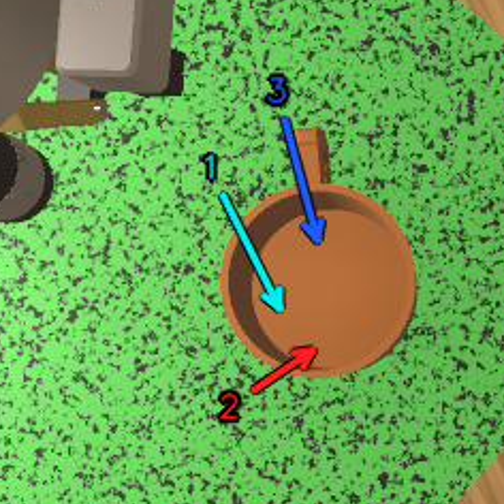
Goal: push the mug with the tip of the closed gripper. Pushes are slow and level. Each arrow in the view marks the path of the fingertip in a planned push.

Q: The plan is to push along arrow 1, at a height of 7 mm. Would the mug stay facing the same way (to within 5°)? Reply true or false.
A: false
